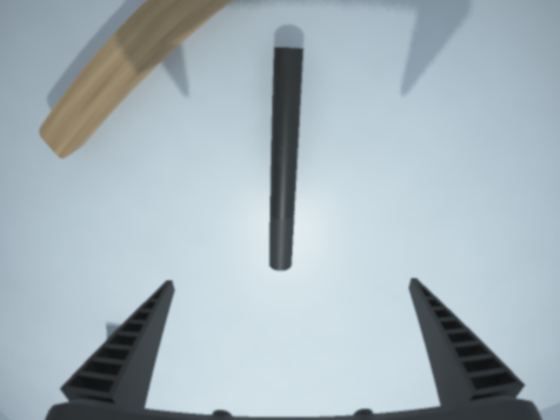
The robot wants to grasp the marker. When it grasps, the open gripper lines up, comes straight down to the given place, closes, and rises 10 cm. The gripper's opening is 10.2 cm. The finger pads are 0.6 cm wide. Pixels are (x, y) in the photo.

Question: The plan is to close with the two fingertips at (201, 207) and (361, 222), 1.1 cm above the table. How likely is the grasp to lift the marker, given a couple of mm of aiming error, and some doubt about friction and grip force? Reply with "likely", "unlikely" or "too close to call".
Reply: too close to call
